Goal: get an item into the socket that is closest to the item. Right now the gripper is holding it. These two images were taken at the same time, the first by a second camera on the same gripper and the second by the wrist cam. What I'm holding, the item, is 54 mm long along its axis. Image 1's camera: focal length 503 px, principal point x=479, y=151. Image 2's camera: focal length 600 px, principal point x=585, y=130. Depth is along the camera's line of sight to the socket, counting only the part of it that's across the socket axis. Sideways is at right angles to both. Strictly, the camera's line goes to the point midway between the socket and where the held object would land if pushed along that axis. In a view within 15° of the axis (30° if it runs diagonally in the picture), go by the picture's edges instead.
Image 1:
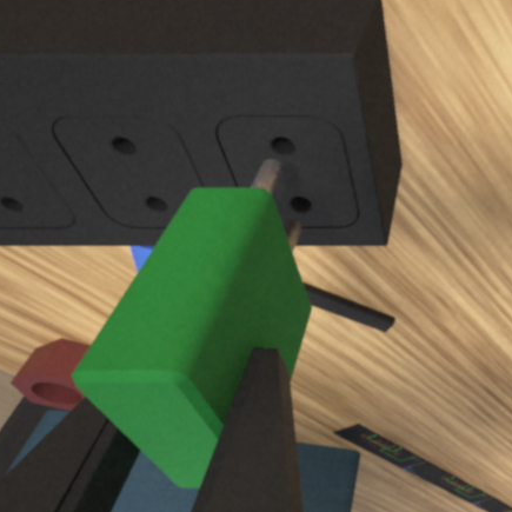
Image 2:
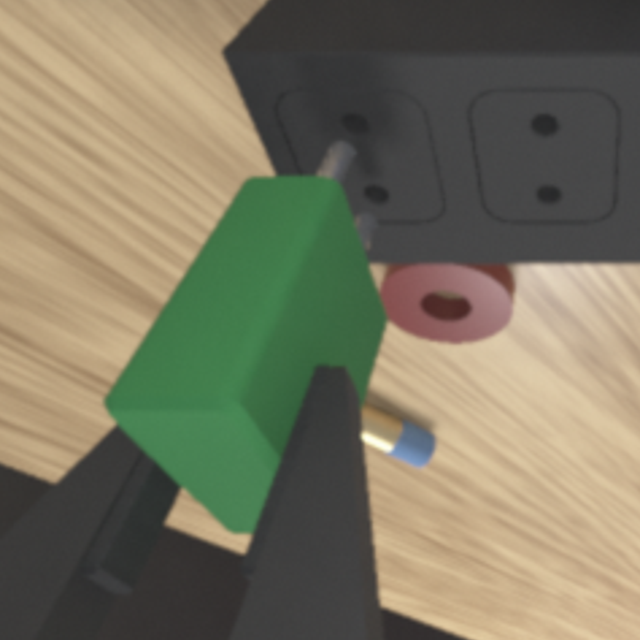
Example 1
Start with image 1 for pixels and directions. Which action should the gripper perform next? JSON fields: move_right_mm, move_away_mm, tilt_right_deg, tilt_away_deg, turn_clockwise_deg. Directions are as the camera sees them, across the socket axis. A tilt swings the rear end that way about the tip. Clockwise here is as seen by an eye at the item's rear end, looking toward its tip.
{"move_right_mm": 0.0, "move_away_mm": 0.1, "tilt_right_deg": 0, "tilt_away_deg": 0, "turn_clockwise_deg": 0}
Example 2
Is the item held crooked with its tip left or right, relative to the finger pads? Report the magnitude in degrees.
0 degrees
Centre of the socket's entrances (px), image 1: x=292, y=177
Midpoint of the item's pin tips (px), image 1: x=284, y=196
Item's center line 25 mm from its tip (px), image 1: x=245, y=284
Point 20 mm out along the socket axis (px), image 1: x=265, y=239
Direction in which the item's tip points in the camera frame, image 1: [0.00, -0.62, 0.78]
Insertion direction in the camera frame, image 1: [0.00, -0.63, 0.78]
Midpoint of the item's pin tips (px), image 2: x=355, y=185
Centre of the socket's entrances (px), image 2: x=365, y=162
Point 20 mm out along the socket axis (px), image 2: x=333, y=236
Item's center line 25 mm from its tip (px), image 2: x=310, y=291
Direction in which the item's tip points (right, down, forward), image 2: [0.00, -0.63, 0.78]
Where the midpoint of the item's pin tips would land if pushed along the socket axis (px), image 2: x=365, y=162
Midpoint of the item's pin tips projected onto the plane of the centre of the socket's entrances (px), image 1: x=292, y=176
